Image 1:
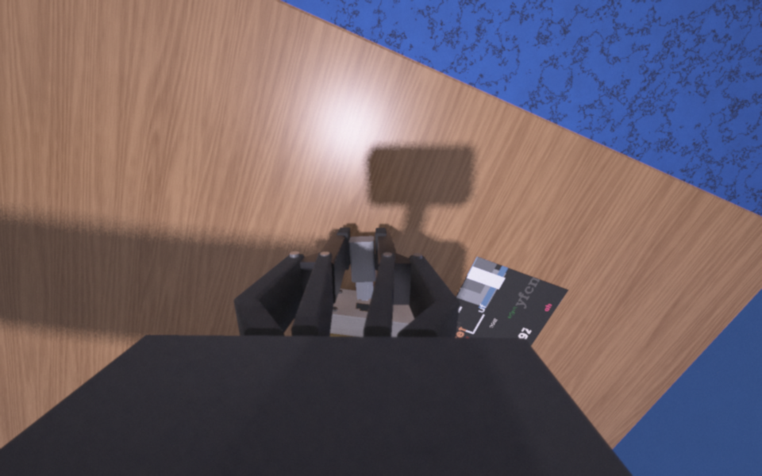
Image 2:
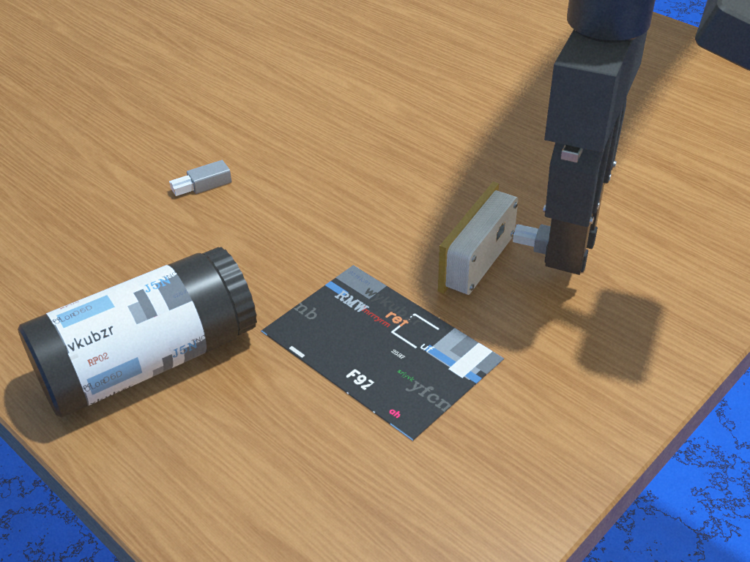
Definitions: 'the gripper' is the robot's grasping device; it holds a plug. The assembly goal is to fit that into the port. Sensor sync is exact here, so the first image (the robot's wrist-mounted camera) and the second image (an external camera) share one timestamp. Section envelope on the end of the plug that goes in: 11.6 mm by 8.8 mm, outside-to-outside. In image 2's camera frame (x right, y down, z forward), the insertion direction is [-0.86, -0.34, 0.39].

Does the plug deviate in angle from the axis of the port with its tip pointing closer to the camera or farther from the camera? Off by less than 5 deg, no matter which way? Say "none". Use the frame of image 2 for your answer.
closer

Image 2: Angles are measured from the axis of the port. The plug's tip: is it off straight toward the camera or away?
Toward, by 8.4°.

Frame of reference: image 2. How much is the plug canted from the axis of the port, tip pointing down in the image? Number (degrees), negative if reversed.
6.5

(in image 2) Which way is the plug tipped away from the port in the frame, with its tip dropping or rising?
dropping

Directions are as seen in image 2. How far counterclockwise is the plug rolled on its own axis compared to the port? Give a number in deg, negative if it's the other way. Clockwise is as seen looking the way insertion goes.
0.3
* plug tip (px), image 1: [365, 296]
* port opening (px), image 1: [364, 306]
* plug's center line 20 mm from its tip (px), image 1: [363, 272]
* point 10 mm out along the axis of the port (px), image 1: [366, 295]
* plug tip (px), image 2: [515, 233]
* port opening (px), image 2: [500, 232]
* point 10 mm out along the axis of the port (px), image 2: [513, 236]
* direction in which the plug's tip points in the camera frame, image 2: [-0.94, -0.23, 0.26]
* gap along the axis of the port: 10 mm
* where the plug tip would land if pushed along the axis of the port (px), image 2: [501, 228]
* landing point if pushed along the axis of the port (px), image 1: [363, 308]

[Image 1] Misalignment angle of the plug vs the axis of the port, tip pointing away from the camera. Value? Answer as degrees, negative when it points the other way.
-0.4

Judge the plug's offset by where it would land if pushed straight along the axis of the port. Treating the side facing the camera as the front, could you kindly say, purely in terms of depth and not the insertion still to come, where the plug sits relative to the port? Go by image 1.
In front of it
